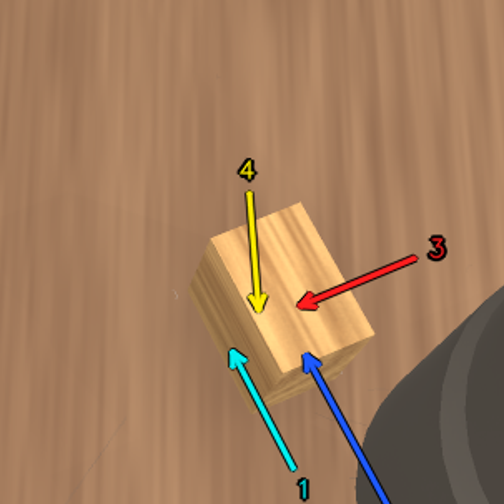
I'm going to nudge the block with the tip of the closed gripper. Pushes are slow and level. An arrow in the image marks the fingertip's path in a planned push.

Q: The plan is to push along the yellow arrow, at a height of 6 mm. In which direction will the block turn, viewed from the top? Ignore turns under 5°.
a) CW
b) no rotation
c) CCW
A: b
